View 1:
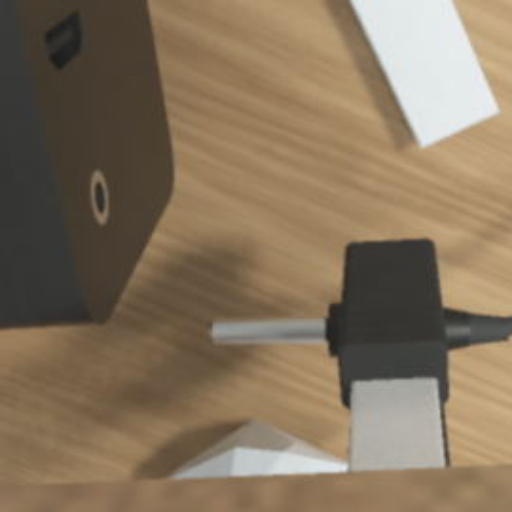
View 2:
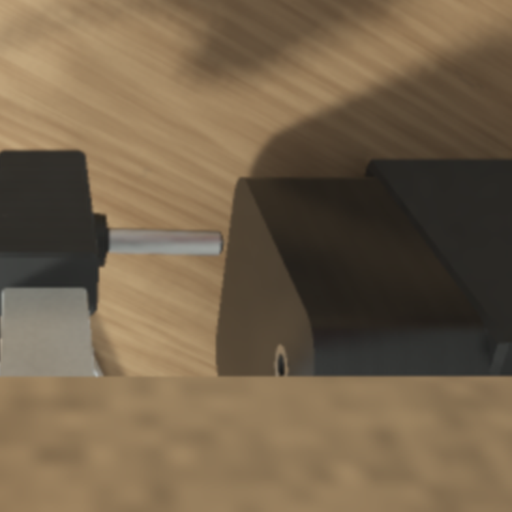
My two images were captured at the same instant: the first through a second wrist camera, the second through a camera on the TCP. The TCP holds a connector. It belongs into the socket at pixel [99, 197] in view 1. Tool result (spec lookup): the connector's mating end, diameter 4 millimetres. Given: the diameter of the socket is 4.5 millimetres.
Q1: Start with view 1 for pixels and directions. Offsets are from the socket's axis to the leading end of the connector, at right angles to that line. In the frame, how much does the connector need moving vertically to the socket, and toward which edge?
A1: 19.9 mm, toward the top edge
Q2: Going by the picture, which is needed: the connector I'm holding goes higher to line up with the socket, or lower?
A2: higher
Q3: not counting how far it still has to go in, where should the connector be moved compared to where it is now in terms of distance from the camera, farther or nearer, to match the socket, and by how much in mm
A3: nearer, 10.8 mm
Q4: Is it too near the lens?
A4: No
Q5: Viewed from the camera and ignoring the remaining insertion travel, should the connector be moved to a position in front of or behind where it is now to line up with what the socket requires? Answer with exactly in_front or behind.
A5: in_front
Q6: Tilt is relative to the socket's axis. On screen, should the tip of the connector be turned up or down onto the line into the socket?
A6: down
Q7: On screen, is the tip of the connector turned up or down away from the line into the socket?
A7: up
